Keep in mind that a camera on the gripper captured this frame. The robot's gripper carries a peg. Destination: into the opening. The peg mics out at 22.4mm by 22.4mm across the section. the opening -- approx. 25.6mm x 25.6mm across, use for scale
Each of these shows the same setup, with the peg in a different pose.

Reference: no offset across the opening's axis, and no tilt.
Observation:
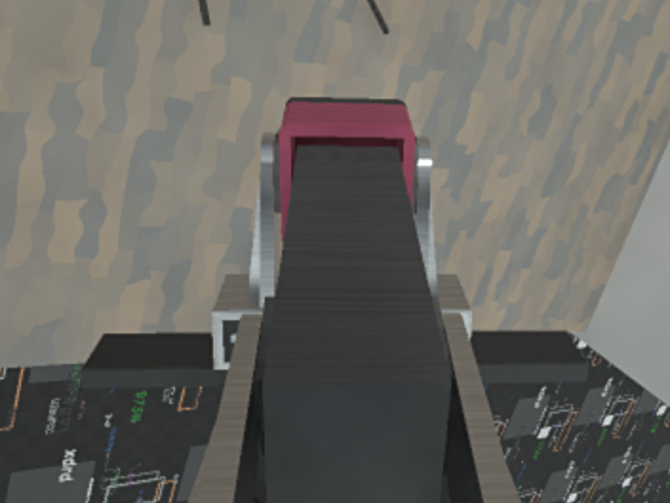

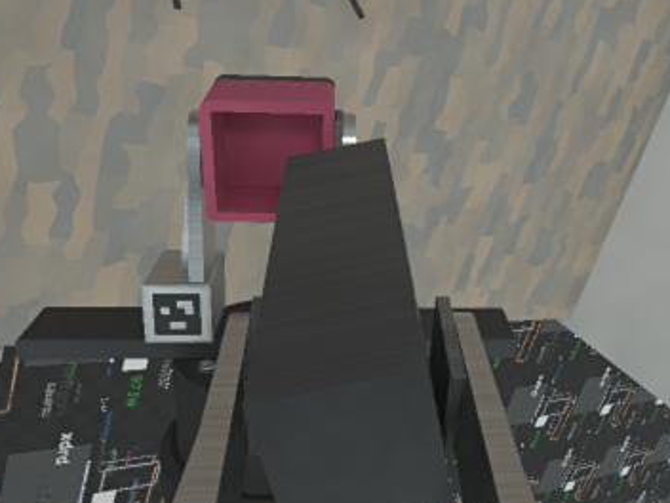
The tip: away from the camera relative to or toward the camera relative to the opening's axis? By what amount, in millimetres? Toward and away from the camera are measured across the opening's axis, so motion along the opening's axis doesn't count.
away, 1 mm

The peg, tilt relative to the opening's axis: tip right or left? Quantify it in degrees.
left, 0.5°

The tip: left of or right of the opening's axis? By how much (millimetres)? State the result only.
right, 19 mm

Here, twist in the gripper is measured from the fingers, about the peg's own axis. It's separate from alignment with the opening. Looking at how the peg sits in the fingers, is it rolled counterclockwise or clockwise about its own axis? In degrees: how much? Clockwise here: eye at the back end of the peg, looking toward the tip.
counterclockwise, 13.1°

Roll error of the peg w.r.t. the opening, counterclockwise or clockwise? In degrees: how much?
counterclockwise, 13.1°

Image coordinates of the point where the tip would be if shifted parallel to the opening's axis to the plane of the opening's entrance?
[346, 177]

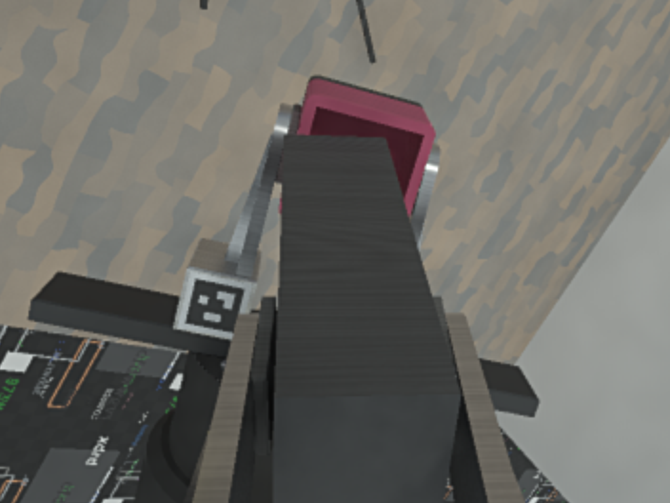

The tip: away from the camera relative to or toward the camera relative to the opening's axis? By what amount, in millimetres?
away, 1 mm

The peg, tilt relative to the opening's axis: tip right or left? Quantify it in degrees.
left, 1.6°

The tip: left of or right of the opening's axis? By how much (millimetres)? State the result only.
left, 6 mm

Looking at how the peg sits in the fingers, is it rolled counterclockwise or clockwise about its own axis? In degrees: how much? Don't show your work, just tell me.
clockwise, 2.1°

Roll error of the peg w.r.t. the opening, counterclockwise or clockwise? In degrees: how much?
counterclockwise, 12.2°

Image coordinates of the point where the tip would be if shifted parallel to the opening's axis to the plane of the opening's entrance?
[332, 176]

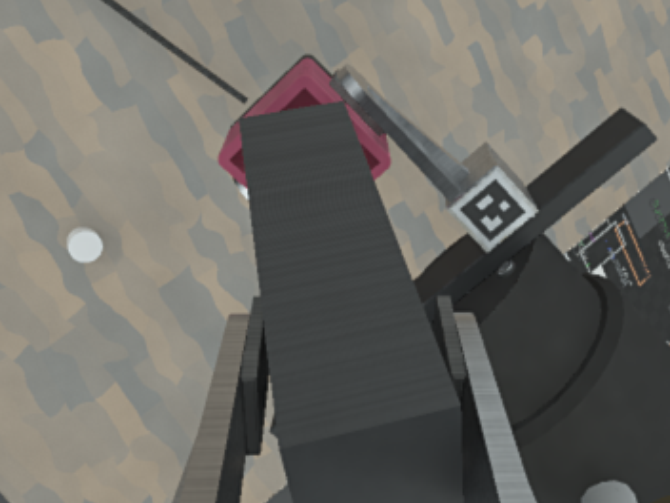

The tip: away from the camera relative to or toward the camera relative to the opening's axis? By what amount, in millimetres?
toward, 6 mm

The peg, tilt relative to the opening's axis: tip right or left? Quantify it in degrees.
left, 10.6°

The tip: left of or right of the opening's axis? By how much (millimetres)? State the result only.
left, 2 mm

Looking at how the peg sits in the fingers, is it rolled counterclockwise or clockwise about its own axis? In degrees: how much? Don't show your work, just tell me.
counterclockwise, 7.3°

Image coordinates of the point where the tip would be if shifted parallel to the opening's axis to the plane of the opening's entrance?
[301, 136]

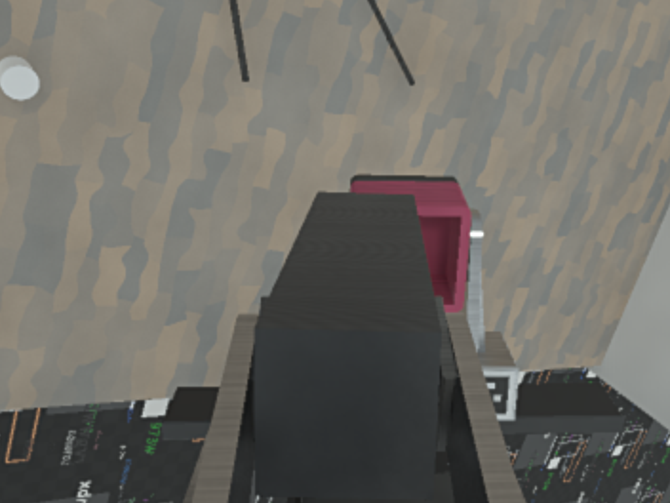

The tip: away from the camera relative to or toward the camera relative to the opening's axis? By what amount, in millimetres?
toward, 13 mm

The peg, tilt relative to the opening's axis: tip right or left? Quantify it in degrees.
right, 1.8°

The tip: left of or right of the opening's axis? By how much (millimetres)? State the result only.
left, 10 mm

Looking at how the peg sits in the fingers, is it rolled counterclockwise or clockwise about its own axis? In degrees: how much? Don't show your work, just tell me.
clockwise, 0.4°

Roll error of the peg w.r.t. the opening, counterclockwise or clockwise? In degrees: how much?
0.0°

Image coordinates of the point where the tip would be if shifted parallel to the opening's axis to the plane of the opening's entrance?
[363, 219]

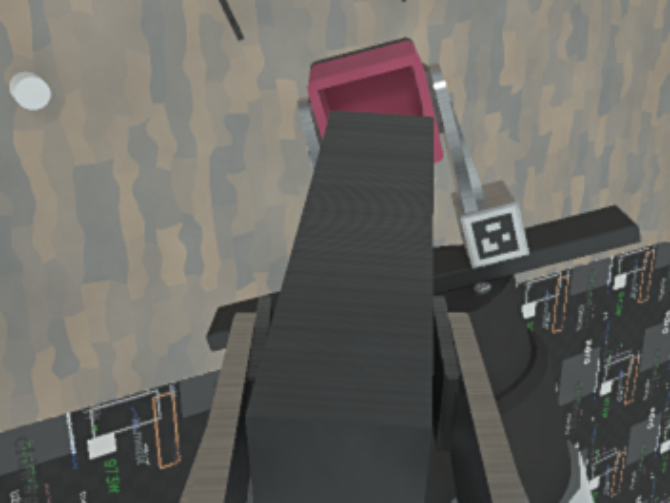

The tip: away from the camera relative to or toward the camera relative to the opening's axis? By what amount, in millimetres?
toward, 2 mm

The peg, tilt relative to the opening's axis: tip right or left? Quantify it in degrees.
right, 8.1°

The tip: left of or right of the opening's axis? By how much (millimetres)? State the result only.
left, 1 mm

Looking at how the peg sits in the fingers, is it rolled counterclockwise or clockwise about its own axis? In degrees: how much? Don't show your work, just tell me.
counterclockwise, 0.5°

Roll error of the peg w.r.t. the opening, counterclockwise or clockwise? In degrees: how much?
clockwise, 16.6°

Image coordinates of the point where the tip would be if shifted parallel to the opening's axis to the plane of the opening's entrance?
[373, 115]

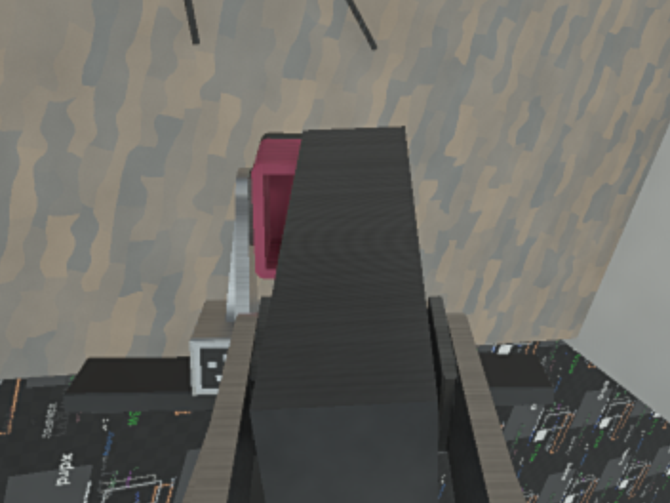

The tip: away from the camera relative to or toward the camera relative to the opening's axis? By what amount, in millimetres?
toward, 16 mm

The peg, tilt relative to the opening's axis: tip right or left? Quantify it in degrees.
right, 2.0°

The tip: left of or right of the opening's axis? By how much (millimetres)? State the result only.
right, 9 mm

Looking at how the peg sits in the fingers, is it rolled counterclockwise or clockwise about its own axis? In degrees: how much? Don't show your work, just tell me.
counterclockwise, 4.7°

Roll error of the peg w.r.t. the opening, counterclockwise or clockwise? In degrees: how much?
counterclockwise, 4.6°

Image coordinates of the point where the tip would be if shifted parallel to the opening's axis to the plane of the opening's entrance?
[356, 164]
